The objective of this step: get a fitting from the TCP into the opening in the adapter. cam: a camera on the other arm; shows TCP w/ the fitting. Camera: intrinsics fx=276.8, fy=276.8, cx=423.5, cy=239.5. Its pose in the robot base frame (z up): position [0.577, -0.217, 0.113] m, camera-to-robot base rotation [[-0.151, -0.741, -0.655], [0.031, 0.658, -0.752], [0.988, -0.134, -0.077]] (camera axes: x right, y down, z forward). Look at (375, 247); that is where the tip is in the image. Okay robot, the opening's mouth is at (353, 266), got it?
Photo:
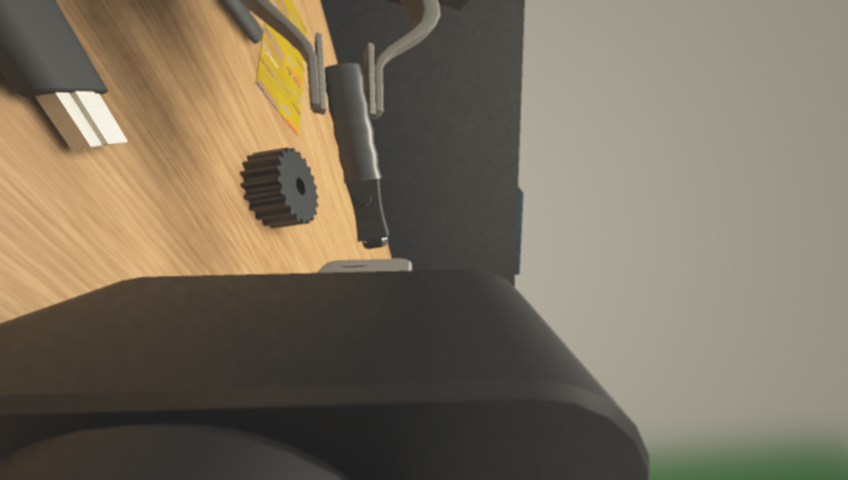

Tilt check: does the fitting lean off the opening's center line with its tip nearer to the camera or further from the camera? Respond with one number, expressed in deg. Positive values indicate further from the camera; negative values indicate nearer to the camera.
0
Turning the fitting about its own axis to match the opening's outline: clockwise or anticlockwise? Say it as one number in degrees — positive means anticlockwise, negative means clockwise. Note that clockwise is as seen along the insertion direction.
-3
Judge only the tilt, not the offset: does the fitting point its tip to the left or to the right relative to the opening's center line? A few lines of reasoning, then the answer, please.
Tip at (375, 247)
50 mm back along its center line: (354, 135)
If it were straight, that would be at (369, 134)
The difference has a component of 15.2 px to the left
At about 2.4 px/mm, that's 15.2 / 2.4 = 6.3 mm
Its rear end leans asin(6.3 / 50) = 7° that way, so its tip points to the right
Answer: right
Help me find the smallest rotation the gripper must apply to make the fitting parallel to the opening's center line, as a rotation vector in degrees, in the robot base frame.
[-3, -6, -2]
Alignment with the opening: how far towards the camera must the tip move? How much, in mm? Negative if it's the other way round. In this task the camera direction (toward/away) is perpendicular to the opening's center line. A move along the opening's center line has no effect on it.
-4.5
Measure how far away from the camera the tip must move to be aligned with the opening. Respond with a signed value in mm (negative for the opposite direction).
4.5
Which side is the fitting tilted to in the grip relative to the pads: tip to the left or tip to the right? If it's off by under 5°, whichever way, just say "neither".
right
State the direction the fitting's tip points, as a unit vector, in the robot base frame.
[-0.89, 0.45, -0.01]
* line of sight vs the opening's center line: 73°
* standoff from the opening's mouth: 9.4 mm
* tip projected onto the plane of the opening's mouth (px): (376, 267)
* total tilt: 7°
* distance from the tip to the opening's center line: 11.7 mm
